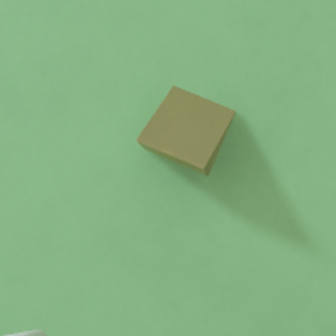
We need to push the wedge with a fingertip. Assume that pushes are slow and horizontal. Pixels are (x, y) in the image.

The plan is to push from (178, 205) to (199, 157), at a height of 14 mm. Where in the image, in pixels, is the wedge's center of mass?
(184, 136)

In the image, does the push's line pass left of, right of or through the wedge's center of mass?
Right of it

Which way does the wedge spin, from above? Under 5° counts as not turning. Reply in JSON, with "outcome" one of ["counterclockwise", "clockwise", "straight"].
{"outcome": "counterclockwise"}
